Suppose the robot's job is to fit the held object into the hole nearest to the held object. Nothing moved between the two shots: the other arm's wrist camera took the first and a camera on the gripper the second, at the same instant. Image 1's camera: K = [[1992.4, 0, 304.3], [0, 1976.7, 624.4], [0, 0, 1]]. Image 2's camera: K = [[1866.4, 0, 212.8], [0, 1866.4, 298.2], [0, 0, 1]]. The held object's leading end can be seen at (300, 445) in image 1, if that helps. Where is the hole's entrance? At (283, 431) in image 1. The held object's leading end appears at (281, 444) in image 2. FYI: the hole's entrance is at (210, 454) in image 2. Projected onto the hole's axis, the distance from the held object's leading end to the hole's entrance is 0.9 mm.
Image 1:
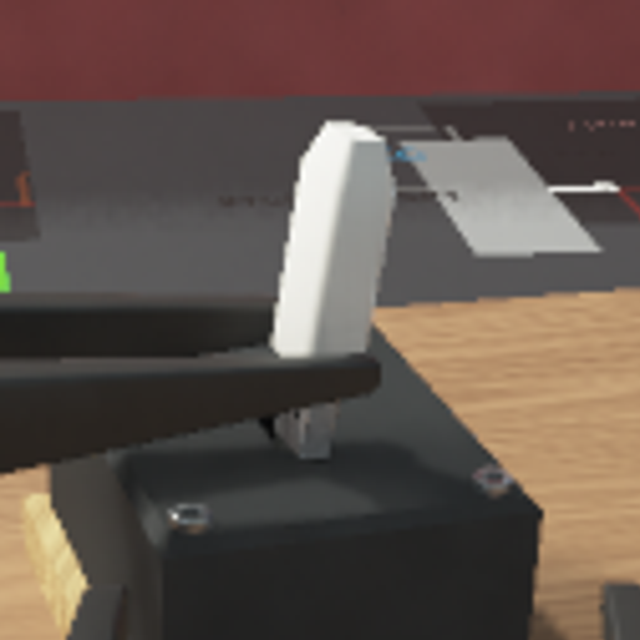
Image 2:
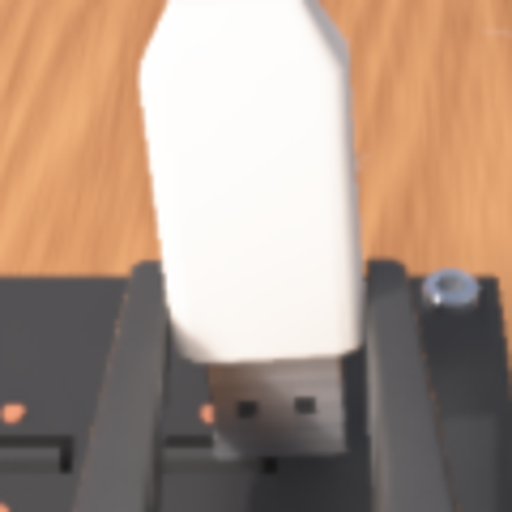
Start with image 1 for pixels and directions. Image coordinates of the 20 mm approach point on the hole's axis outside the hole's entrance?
(287, 302)

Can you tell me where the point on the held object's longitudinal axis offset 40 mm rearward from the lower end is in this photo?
(349, 166)

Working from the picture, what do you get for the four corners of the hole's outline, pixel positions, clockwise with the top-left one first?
(253, 415), (286, 412), (313, 448), (279, 452)

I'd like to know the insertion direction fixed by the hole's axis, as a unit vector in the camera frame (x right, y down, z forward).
[-0.03, 0.86, 0.52]

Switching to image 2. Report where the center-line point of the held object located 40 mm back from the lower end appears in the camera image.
(243, 46)

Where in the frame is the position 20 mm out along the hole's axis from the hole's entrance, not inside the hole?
(204, 290)

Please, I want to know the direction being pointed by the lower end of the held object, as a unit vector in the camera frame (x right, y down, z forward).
[0.10, 0.86, 0.51]

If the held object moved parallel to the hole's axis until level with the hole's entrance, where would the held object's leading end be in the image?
(281, 451)

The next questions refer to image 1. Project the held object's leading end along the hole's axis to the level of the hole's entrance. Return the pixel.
(300, 450)

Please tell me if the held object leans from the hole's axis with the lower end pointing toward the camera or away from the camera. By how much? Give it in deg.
Toward, 7°

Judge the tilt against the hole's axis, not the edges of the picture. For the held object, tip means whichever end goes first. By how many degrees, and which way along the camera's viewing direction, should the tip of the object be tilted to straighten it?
7° away from the camera

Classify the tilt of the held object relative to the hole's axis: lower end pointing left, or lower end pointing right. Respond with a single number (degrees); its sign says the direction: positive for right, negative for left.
-8

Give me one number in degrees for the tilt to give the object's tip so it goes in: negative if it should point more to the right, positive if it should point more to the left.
-8°

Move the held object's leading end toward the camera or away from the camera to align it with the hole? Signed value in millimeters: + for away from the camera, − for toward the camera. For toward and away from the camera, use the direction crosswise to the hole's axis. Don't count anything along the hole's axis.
+6.1

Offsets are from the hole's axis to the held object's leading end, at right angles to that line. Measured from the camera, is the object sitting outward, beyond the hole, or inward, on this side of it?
Inward

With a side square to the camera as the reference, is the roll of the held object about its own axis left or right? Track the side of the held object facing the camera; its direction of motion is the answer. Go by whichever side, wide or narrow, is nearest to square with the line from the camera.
Right

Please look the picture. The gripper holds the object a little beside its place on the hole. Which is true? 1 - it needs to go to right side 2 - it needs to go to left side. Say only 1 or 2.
2

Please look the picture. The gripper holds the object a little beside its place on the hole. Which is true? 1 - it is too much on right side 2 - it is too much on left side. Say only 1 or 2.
1

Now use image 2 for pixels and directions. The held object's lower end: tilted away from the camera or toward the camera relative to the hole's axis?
Toward

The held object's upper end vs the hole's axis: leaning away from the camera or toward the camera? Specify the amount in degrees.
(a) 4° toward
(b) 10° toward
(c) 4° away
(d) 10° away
d
